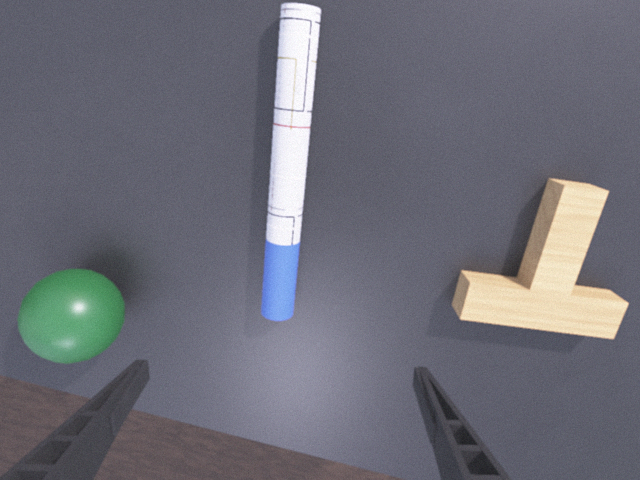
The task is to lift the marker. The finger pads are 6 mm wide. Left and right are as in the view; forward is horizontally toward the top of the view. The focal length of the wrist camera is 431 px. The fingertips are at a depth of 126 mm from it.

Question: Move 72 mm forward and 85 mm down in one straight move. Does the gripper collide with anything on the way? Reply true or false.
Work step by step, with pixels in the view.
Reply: Path of the gripper's tip: (281, 372) to (293, 103)
Height above the table: 99 mm to 14 mm
Nothing is in the way.
Answer: false

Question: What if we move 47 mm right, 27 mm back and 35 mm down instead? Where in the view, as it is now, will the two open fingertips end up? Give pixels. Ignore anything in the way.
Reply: (313, 372) and (512, 377)

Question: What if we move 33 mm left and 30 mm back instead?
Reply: (55, 449) and (300, 455)

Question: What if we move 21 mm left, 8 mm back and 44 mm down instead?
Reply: (142, 317) and (337, 322)

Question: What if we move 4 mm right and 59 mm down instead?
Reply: (212, 283) and (396, 288)
